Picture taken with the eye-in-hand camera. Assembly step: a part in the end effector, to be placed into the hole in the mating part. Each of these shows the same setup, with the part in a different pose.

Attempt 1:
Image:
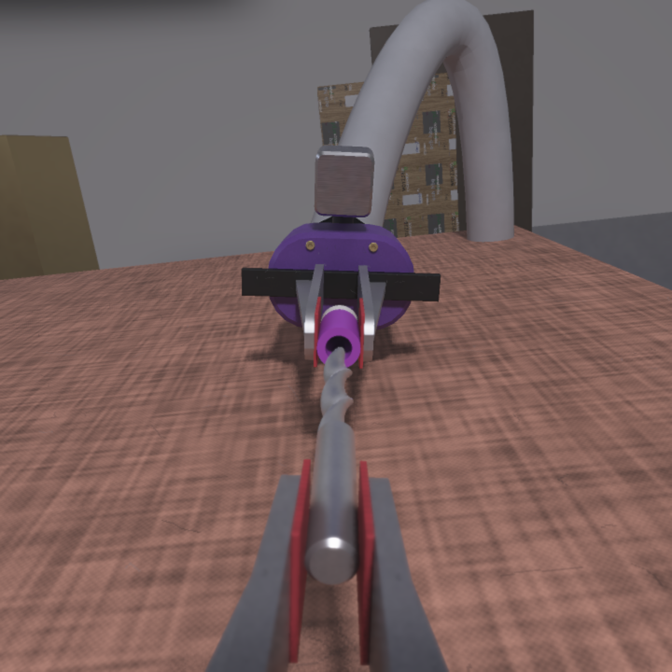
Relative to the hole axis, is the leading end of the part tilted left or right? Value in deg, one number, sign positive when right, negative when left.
0.0

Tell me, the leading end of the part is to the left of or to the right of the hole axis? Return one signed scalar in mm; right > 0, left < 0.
0.0

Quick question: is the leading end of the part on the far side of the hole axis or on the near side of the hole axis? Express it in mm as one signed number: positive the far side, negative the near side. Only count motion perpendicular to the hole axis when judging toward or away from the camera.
0.0
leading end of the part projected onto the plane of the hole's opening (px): x=338, y=348
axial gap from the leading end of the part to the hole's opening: 12.7 mm

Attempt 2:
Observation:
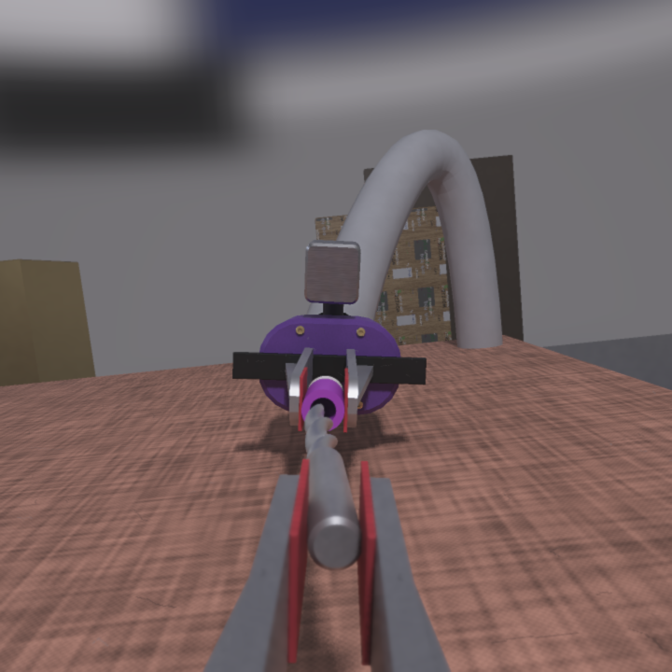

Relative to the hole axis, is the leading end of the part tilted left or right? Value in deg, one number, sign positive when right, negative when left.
-4.0

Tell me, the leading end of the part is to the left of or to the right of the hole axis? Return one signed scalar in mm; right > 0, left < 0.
-1.5

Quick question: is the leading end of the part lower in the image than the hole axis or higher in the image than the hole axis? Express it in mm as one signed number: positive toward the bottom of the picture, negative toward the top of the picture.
-0.2
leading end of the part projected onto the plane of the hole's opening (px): x=319, y=409

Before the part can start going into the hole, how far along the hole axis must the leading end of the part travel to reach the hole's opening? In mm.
Hard to tell when looking along the axis: about 1 to 23 mm. A look from the side would settle it.

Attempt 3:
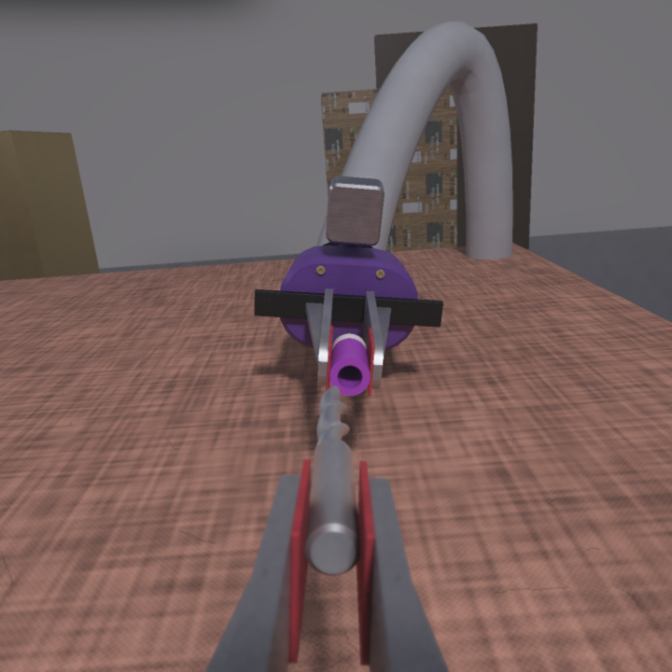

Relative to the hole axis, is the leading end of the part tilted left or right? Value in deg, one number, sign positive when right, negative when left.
-1.0

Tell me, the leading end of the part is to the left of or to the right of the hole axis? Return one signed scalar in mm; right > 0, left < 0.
-6.1

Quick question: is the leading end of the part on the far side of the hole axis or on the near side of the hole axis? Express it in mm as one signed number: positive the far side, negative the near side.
-1.9
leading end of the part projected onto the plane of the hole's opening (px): x=334, y=372
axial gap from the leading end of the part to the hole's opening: 26.9 mm

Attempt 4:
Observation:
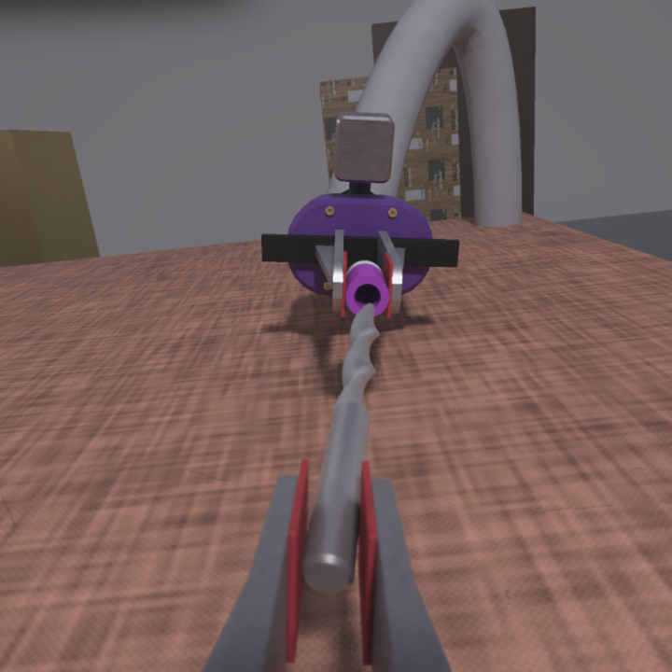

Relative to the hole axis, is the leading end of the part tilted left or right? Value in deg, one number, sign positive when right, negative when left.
5.8

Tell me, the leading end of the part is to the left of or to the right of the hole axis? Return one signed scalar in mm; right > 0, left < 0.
-0.7

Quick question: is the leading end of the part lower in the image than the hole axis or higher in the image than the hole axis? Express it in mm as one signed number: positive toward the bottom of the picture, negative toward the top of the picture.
1.5
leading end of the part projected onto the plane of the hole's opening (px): x=365, y=300

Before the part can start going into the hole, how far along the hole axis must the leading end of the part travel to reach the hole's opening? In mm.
Hard to tell when looking along the axis: about 11 to 34 mm. A look from the side would settle it.

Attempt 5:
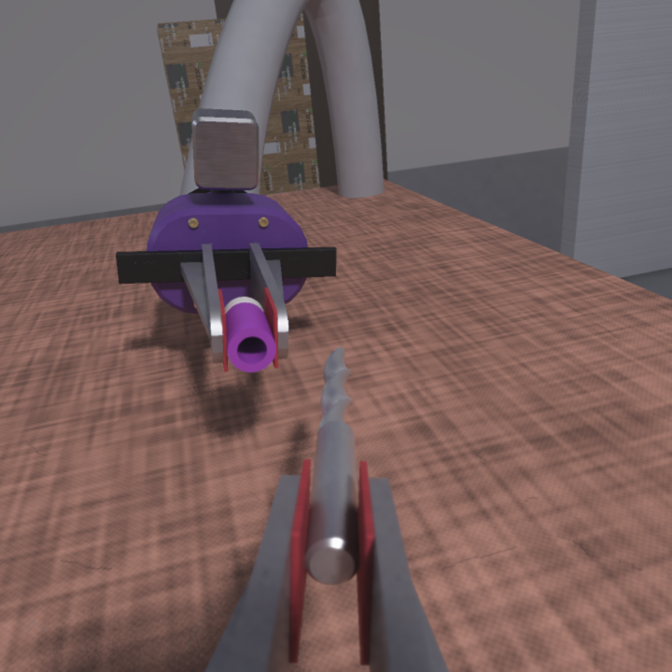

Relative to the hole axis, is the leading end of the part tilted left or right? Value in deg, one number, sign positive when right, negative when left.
11.3

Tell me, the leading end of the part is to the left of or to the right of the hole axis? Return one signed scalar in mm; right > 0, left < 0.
25.4

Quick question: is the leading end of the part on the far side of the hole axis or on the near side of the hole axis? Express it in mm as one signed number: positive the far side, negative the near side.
15.2
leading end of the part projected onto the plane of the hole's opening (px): x=337, y=358
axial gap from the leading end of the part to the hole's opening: 1.0 mm

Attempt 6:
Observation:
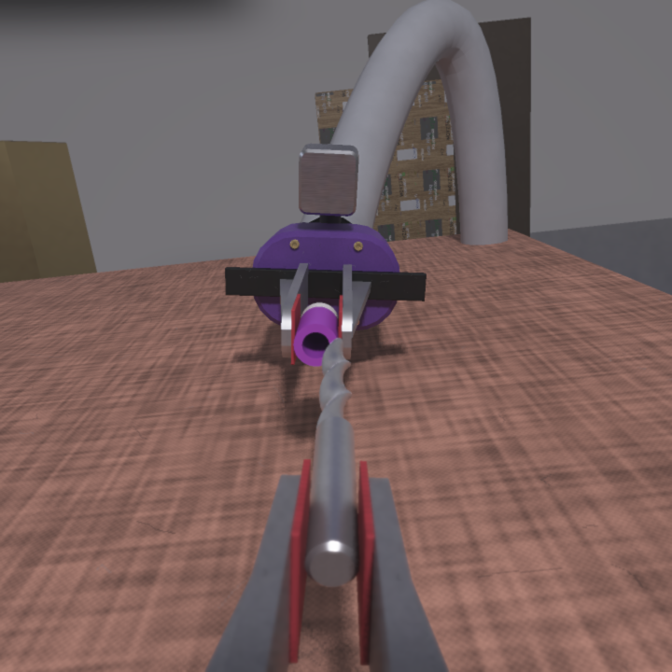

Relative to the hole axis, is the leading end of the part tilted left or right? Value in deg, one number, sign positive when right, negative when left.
-0.6

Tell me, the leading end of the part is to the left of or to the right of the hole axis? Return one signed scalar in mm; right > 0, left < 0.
7.4

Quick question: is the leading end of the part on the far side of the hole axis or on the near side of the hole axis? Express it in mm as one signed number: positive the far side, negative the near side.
-1.9
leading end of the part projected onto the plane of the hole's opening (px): x=336, y=342
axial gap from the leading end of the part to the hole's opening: 9.4 mm

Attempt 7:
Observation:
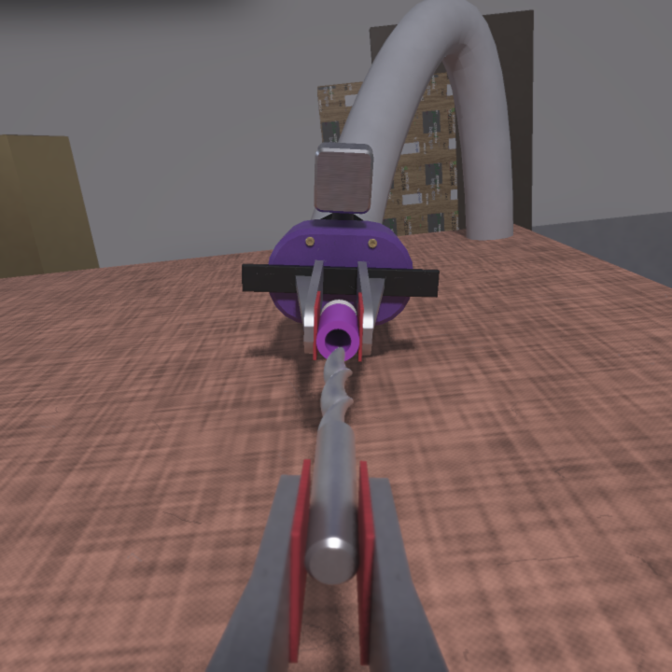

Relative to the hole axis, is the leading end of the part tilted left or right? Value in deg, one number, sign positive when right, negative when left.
0.0

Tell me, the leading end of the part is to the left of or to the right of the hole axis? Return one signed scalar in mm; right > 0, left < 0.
0.4

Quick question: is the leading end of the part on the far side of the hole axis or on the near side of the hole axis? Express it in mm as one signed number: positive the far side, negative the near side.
1.6
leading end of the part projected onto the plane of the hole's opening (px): x=338, y=345
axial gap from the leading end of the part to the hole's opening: 15.8 mm

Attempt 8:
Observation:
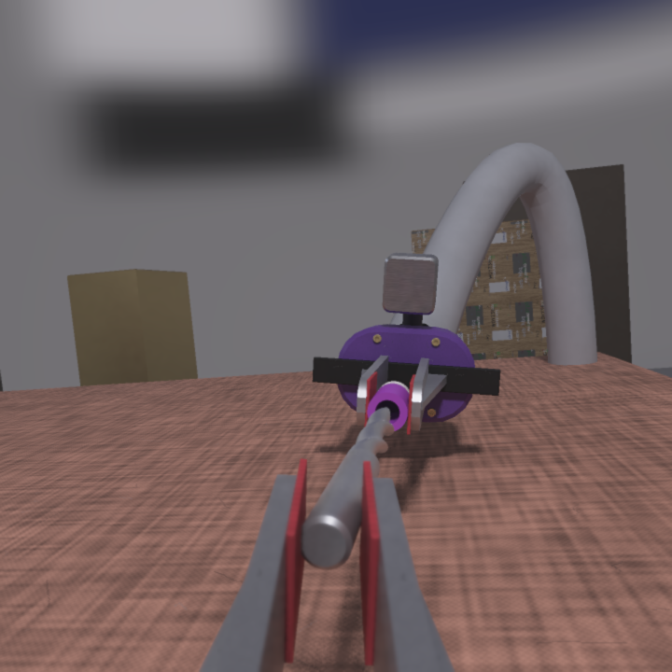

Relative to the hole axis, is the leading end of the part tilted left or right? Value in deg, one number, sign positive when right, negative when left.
0.0

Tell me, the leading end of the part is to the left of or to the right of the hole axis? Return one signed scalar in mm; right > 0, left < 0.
1.1

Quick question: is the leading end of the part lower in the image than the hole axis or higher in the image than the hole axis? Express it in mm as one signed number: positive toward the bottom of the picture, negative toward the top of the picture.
-2.2
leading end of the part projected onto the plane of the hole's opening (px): x=390, y=406

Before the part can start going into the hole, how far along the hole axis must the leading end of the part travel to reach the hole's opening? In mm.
Hard to tell when looking along the axis: about 16 to 40 mm. A look from the side would settle it.
